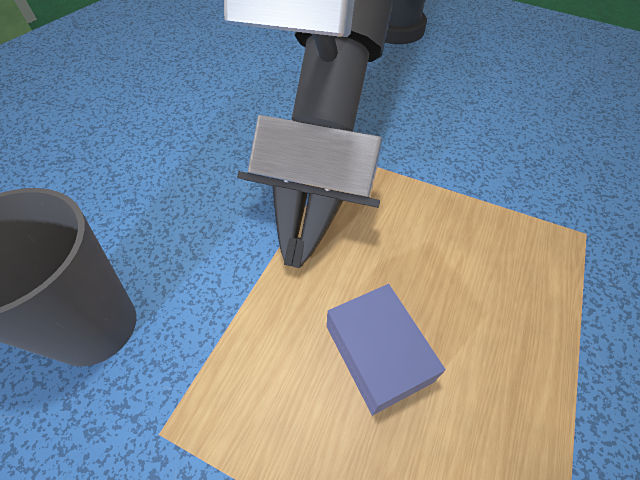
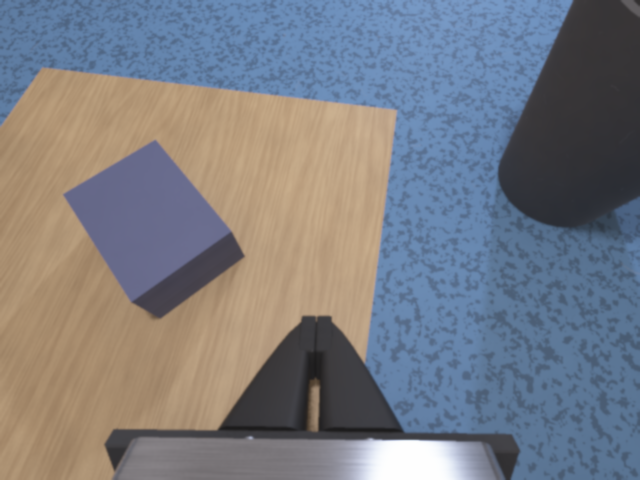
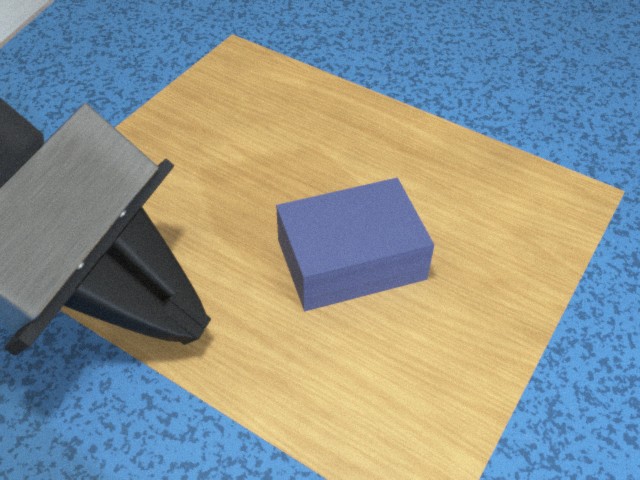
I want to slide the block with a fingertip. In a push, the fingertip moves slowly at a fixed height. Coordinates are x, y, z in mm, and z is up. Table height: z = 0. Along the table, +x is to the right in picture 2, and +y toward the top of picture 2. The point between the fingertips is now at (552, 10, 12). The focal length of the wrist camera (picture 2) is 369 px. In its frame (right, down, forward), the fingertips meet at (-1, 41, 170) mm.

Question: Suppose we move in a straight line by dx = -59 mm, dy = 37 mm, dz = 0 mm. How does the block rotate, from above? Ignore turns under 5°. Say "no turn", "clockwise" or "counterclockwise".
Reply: no turn

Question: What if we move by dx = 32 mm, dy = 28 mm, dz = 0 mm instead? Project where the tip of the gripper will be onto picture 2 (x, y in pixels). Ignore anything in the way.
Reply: (381, 272)

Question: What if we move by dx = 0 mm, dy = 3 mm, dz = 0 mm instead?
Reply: (316, 322)

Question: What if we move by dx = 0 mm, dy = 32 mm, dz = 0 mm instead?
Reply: (317, 265)
